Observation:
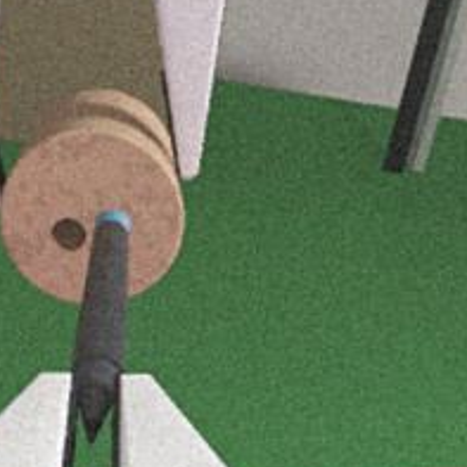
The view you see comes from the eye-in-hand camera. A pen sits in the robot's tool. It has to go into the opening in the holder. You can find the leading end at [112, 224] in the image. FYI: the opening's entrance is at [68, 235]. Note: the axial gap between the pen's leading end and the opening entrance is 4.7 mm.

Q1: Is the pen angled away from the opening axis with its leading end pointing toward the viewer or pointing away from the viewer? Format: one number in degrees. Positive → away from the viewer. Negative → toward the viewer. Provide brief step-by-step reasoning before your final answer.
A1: If it were straight, the pen would be seen about 18° from end-on
It's seen about 17° from end-on
Its rear end leans 18 - 17 = 1° toward the viewer, so its leading end points away from the viewer
=> 1
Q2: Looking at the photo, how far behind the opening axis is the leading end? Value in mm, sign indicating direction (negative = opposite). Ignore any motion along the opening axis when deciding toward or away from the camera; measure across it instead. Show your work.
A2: Leading end at [112, 224], opening at [68, 235]
Gap along the axis ≈ 4.7 mm
Pushed straight in, it lands at [112, 219]
Its miss has a component of 22.8 px toward the viewer
Scale that way ≈ 3.62 px/mm
Offset = 22.8 / 3.62 = 6.3 mm
=> -6.3
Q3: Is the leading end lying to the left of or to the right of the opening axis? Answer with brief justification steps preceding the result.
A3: Leading end at [112, 224], opening at [68, 235]
Gap along the axis ≈ 4.7 mm
Pushed straight in, it lands at [112, 219]
Its miss has a component of 41.3 px to the right
Scale that way ≈ 3.83 px/mm
Offset = 41.3 / 3.83 = 10.8 mm
=> right
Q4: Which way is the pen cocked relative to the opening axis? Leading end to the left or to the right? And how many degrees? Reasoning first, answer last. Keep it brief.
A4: Leading end at [112, 224]
50 mm back along its center line: [105, 298]
If it were straight, that would be at [106, 303]
The difference has a component of 1.9 px to the left
At about 5.03 px/mm, that's 1.9 / 5.03 = 0.4 mm
Its rear end leans asin(0.4 / 50) = 0° that way
=> 0 degrees
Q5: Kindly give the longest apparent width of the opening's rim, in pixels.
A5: 36 px
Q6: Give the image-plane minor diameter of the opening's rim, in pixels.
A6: 33 px
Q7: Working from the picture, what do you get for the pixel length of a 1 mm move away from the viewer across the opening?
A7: 3.6
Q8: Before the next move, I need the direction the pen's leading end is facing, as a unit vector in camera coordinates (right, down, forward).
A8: [-0.03, -0.35, 0.93]
